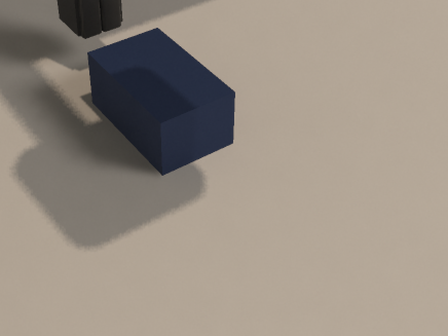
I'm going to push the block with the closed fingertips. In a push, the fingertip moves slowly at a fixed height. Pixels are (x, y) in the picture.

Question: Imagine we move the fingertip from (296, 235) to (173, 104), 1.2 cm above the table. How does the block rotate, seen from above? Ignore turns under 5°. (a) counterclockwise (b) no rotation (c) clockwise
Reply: b
